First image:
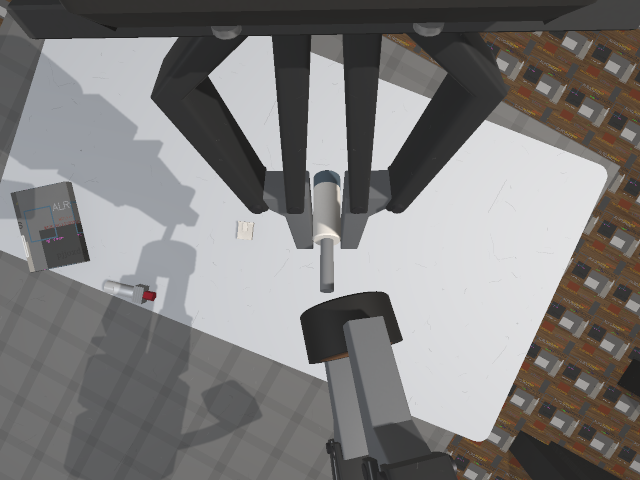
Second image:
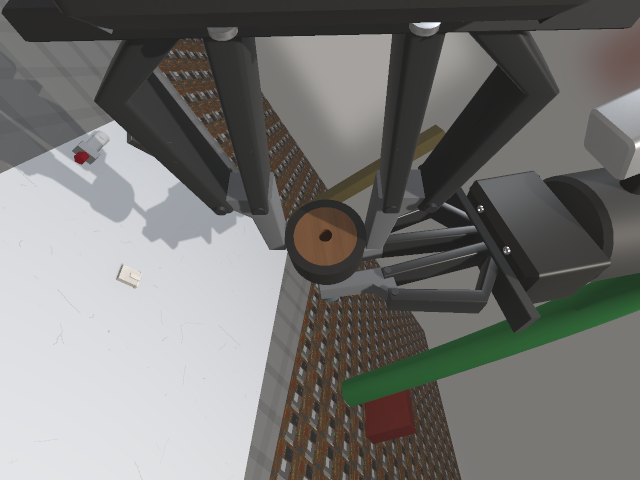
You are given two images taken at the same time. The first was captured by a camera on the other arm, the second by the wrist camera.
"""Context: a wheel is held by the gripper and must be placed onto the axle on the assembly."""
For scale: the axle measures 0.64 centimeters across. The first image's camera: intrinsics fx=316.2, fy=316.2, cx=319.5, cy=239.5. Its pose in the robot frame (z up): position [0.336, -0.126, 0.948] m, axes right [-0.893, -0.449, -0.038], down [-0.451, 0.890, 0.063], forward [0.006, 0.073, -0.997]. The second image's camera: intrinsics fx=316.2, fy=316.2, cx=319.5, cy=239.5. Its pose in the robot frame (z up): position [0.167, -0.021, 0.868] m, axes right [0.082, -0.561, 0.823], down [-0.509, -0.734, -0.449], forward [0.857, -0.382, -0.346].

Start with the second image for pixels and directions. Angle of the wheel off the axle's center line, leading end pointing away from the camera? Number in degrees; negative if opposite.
14

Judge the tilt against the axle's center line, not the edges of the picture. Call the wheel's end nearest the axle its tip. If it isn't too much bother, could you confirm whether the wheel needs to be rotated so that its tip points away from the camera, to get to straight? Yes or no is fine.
No

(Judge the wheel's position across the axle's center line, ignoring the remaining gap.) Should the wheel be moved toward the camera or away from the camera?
away from the camera

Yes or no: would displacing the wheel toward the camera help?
No

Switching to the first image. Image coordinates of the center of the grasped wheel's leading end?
(344, 306)

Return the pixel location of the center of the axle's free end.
(326, 291)

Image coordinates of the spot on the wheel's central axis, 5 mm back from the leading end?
(346, 317)

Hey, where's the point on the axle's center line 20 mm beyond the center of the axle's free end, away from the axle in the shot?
(327, 336)

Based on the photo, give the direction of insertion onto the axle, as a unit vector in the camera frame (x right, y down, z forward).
[0.01, -0.90, 0.43]

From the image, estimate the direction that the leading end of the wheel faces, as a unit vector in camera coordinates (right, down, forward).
[-0.22, -0.89, 0.40]

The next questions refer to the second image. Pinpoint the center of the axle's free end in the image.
(326, 244)

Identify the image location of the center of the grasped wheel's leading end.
(326, 249)

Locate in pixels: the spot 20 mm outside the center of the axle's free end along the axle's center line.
(325, 223)

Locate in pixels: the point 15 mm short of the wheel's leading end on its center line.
(325, 239)

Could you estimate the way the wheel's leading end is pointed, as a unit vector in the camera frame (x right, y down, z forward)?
[0.05, 0.38, 0.92]

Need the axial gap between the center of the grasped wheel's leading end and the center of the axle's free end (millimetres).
7 mm

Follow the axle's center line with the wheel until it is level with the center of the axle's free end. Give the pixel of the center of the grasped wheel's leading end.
(327, 256)

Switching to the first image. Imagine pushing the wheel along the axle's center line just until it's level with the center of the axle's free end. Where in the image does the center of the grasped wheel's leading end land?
(343, 291)

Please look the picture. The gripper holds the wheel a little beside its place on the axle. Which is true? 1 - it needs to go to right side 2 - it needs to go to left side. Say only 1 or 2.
2

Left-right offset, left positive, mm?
-8 mm
